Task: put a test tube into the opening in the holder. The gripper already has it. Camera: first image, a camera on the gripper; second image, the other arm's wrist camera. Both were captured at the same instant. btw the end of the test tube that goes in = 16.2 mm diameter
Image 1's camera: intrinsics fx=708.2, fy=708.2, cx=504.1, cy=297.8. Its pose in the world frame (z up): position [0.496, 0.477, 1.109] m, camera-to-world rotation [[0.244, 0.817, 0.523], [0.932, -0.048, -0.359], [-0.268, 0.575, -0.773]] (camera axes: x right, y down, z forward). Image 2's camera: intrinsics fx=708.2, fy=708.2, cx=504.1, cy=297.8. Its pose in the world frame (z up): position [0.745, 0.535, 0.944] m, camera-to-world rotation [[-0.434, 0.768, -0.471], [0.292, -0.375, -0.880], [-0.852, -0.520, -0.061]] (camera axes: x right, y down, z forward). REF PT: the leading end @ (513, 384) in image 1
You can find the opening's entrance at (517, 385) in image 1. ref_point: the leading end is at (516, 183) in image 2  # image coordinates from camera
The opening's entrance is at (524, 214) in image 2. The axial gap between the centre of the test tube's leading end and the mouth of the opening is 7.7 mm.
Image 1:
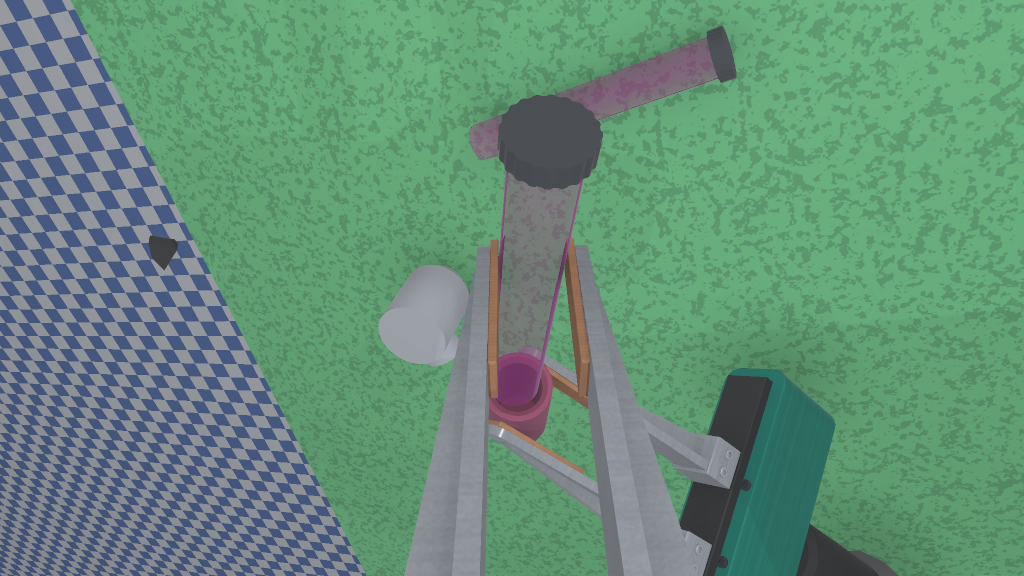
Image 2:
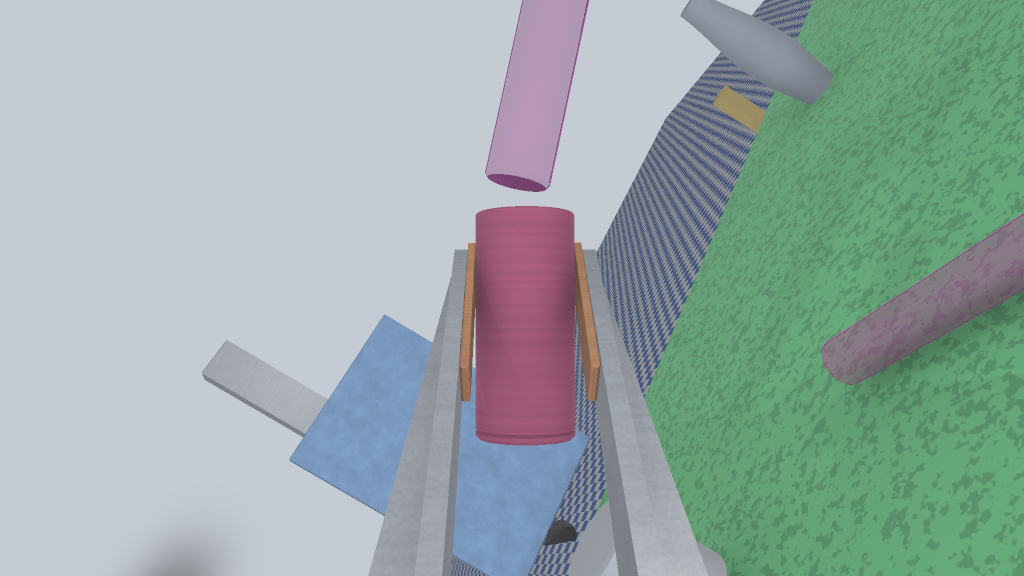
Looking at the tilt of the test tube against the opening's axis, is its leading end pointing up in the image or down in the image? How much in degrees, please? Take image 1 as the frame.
Down, 11 deg
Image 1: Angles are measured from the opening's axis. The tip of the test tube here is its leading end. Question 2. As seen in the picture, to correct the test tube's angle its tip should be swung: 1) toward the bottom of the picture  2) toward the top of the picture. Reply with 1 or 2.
2
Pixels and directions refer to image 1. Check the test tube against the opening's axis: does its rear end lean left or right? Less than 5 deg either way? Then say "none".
none
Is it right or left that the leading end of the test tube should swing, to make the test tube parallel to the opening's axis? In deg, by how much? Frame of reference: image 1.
Right, 4 deg
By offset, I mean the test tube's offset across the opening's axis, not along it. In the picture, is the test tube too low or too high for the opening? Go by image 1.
It's too low in the picture.
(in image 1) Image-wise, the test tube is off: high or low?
Low
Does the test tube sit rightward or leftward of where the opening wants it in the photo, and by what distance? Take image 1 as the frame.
Leftward, 1.3 mm
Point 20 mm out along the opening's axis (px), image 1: (517, 370)
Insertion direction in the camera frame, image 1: [0.02, 0.36, 0.93]
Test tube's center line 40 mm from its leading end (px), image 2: (550, 26)
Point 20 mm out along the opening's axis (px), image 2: (524, 132)
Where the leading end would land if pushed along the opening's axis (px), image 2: (516, 214)
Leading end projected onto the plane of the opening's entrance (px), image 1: (513, 390)
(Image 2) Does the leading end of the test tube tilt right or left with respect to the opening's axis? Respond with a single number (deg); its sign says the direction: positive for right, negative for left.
-12
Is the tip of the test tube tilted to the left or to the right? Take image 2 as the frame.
The tip is tilted to the left.
